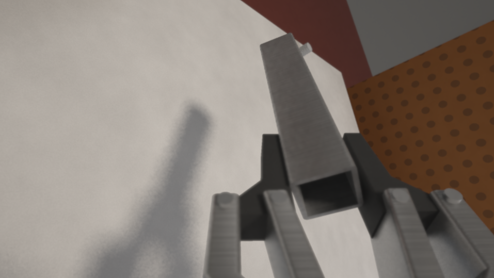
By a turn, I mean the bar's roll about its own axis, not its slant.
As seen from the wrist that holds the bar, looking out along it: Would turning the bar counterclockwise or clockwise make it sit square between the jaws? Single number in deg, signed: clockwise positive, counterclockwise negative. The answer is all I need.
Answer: 22
